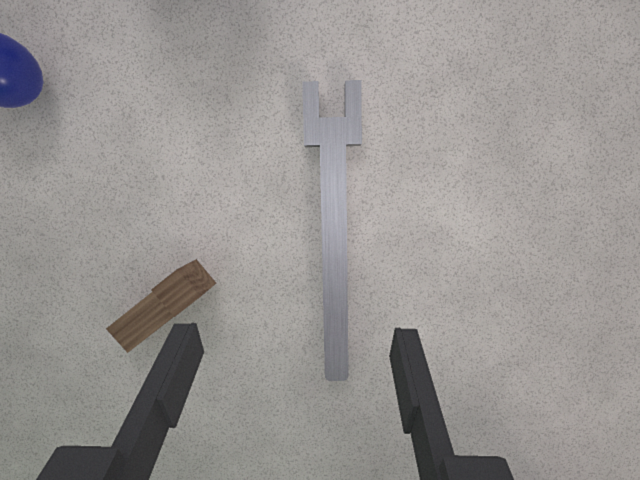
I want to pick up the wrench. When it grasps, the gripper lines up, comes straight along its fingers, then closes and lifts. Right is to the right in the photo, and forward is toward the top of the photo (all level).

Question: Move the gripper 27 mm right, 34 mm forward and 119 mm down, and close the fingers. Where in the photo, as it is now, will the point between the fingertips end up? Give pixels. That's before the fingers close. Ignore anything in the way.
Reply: [343, 227]

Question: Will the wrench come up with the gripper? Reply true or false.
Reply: true
